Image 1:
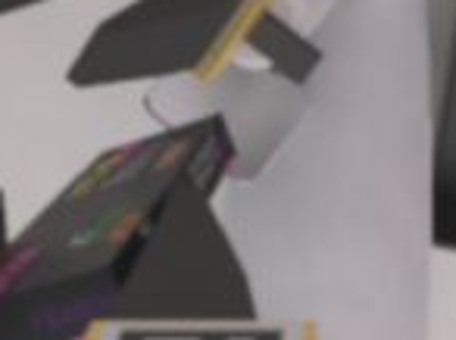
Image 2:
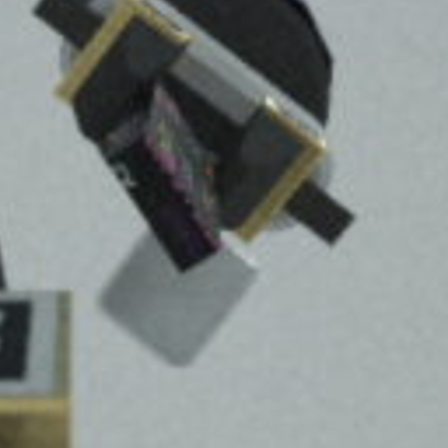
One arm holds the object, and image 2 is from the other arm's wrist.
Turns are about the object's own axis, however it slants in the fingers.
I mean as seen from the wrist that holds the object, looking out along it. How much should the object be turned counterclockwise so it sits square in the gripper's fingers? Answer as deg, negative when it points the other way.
-20
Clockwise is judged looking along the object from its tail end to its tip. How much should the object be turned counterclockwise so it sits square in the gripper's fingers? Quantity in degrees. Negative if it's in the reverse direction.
-20
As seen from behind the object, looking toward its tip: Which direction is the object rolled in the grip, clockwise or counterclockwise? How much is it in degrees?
counterclockwise, 20°
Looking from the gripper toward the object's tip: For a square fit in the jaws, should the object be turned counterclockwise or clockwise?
clockwise
